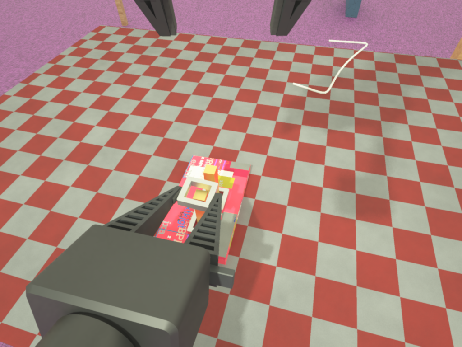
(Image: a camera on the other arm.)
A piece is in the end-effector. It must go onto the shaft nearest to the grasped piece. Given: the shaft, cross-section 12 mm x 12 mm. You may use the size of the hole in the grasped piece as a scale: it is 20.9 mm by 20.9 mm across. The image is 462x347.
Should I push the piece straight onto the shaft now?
No. Tilt the piece's top 6 deg left, pivoting on its bottom. Shift the piece 4.0 mm to the far side. Then push it straight on.
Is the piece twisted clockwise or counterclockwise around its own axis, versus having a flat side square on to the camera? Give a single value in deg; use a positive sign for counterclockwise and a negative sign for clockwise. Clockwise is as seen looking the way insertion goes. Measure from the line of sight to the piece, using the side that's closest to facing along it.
-18
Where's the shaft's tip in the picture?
(200, 194)
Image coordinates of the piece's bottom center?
(198, 196)
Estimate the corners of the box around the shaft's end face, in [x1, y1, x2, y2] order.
[192, 189, 207, 200]
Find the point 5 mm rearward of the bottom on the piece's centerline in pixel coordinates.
(198, 192)
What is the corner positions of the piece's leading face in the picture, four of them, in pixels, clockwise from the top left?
(188, 180), (218, 188), (209, 212), (176, 204)
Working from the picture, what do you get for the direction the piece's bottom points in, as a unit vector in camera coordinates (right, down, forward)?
[-0.08, 0.68, 0.73]
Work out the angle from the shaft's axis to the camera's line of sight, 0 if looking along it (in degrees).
38
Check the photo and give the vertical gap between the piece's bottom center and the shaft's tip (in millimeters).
3.6
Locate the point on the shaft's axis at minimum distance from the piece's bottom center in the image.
(199, 192)
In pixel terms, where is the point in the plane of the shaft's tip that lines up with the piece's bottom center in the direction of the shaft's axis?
(198, 198)
